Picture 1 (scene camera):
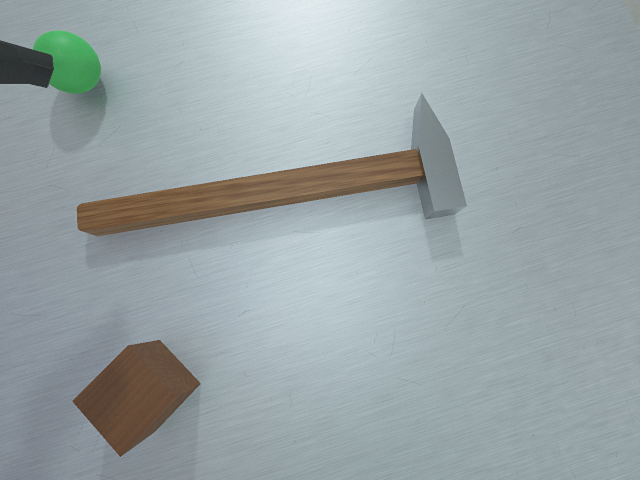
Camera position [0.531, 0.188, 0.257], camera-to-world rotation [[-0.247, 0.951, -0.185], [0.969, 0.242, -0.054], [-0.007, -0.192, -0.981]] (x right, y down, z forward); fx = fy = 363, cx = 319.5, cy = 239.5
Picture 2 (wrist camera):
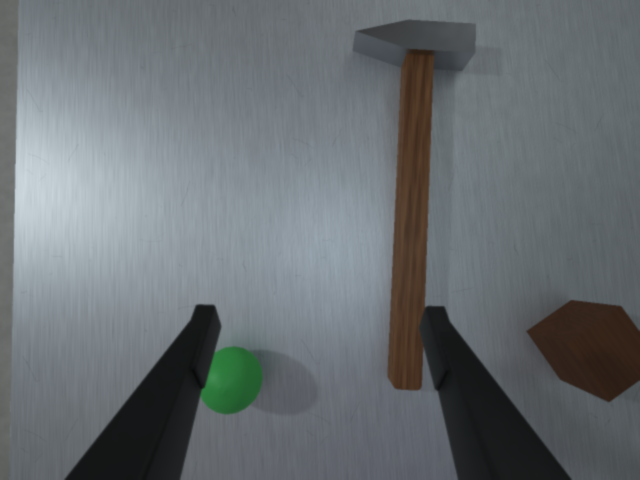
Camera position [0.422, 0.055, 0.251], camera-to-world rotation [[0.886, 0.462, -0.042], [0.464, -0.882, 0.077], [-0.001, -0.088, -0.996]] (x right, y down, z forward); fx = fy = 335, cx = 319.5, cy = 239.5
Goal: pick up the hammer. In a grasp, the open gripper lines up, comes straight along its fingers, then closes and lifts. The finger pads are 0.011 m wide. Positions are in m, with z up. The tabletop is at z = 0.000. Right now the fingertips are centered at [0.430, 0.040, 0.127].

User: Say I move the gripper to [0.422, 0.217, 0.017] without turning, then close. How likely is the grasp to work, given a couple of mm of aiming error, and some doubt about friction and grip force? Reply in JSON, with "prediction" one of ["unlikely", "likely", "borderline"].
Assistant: {"prediction": "likely"}
